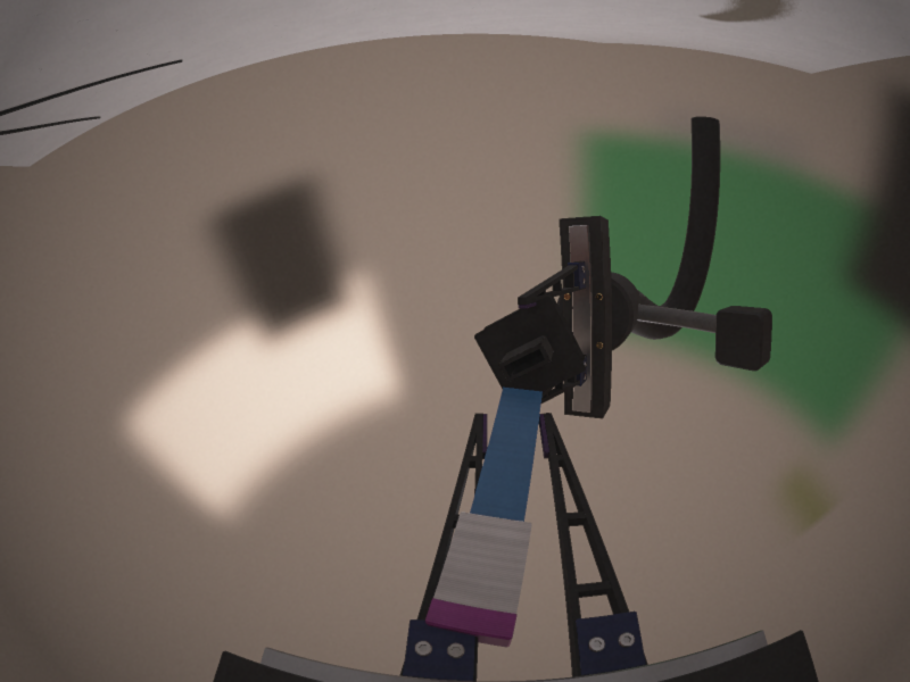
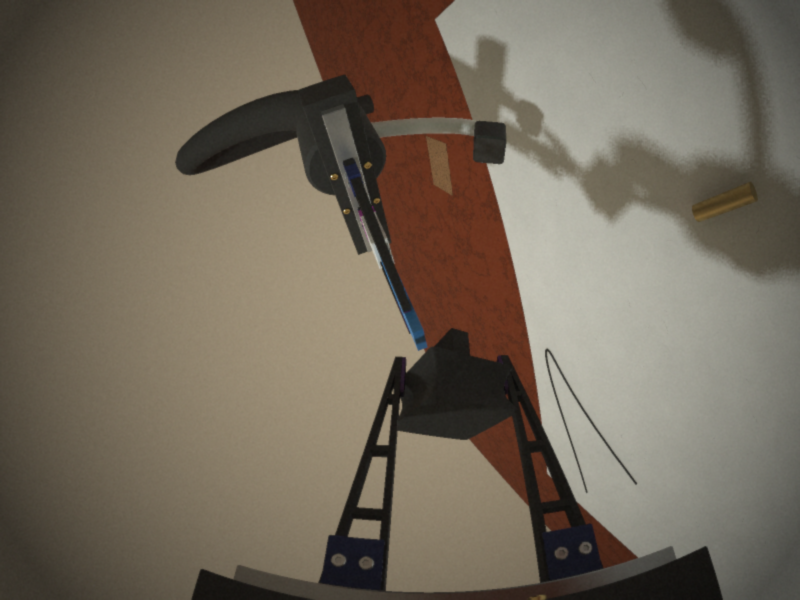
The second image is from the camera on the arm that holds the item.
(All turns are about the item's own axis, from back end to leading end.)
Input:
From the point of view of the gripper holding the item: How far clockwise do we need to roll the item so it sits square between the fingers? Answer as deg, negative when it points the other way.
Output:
-26

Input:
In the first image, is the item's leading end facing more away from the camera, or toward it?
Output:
Toward

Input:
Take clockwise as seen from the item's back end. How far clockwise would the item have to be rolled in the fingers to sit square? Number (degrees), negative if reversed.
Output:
-26

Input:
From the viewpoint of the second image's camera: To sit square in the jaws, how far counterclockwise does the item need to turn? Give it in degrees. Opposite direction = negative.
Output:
+26

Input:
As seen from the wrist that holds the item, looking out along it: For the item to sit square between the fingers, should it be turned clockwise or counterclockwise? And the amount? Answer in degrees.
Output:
Counterclockwise, 26 deg
